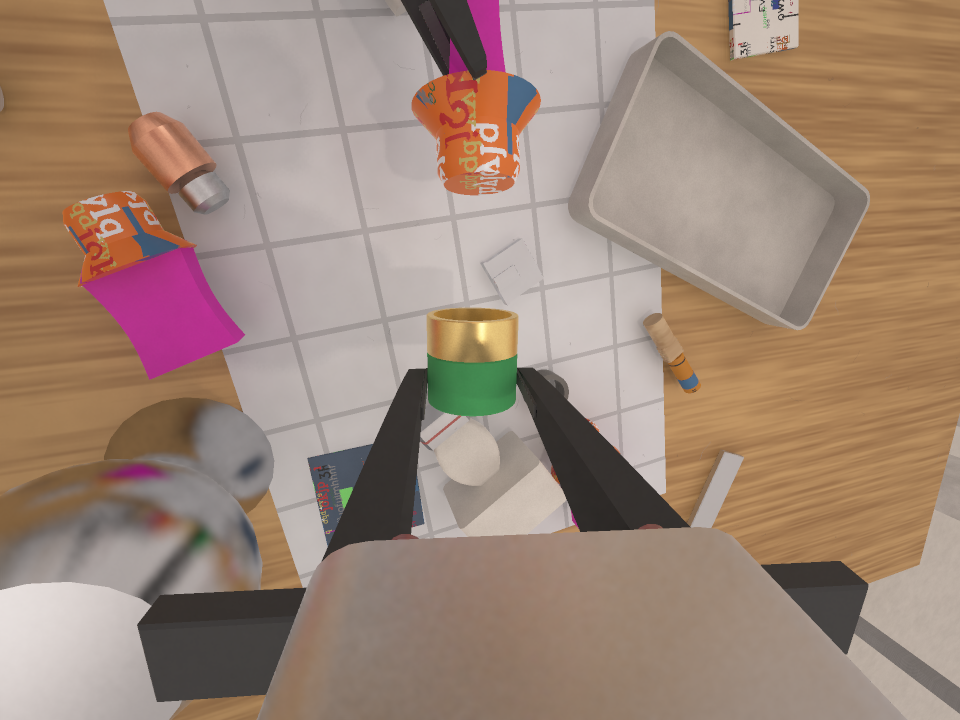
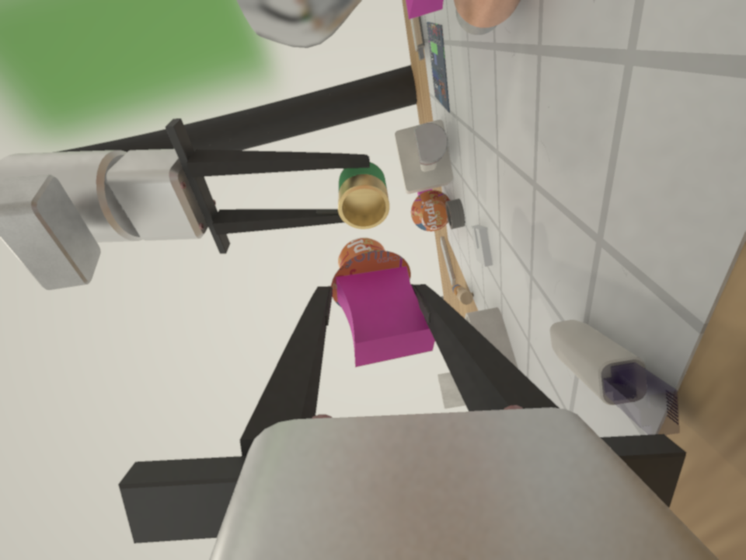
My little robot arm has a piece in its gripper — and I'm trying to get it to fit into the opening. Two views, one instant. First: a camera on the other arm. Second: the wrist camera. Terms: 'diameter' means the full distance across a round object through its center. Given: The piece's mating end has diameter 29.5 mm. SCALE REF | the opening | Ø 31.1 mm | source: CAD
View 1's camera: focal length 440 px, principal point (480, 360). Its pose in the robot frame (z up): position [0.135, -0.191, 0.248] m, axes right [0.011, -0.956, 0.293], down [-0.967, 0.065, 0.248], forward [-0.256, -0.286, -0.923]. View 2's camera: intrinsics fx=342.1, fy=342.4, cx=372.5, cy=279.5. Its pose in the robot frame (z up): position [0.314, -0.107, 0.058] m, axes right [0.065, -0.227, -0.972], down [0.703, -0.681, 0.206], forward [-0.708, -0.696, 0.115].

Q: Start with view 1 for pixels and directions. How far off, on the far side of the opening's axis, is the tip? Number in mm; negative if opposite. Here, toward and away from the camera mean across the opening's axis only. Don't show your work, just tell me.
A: -4.0
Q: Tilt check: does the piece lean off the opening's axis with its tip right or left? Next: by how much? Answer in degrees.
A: right, 3°
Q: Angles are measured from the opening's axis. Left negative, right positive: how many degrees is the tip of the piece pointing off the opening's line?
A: 3°
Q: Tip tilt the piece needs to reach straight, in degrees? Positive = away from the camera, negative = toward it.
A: +11°
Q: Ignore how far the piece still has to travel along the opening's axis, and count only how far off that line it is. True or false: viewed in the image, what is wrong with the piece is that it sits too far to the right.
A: True
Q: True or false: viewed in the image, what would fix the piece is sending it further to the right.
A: False
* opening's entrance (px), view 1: (472, 314)
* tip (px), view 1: (479, 184)
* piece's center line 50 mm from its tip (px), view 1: (473, 39)
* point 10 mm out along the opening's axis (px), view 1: (472, 288)
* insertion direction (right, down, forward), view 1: [-0.01, 0.97, 0.26]
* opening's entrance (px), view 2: (364, 208)
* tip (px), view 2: (360, 254)
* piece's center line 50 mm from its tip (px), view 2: (383, 314)
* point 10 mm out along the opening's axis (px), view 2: (364, 216)
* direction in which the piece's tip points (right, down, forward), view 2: [-0.26, -0.65, 0.71]
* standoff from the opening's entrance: 47.7 mm
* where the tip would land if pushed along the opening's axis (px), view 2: (358, 210)
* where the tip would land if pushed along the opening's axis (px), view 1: (477, 315)
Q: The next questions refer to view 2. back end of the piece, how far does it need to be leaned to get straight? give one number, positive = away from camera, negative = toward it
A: +2°
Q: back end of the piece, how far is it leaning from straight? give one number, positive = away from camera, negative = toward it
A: -2°
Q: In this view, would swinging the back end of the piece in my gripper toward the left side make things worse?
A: No
